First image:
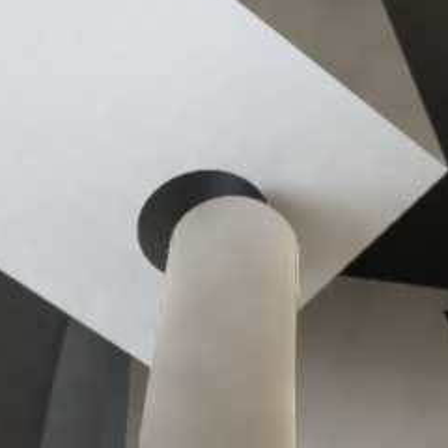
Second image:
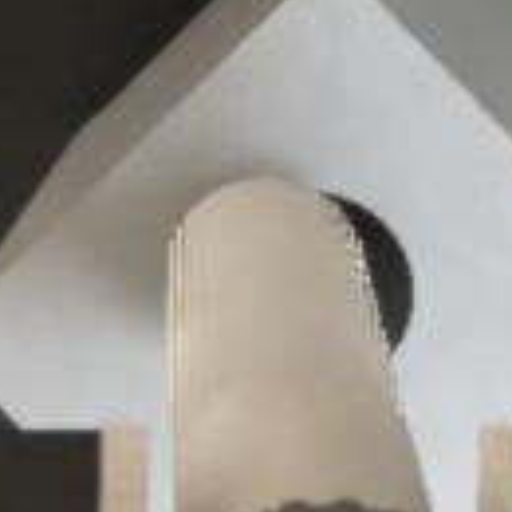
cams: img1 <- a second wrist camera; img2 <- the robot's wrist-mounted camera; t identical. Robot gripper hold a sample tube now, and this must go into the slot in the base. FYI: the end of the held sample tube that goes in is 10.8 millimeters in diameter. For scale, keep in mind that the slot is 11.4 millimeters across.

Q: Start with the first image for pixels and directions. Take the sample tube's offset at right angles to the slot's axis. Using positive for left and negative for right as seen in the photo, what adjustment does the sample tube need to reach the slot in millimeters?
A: +2.3 mm
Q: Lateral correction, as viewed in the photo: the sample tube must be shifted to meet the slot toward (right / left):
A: Left
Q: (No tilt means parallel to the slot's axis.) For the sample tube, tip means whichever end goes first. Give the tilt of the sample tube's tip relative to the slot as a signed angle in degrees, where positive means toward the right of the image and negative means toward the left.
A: +8°
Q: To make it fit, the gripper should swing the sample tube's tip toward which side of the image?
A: Left
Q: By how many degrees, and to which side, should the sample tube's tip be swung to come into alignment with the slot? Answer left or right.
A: 8 degrees, left
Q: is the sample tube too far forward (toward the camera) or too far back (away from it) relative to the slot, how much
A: too far back, 1.6 mm
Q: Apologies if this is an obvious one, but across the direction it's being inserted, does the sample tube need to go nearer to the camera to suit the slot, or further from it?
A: nearer
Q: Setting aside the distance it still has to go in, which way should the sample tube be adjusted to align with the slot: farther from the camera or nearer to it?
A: Nearer
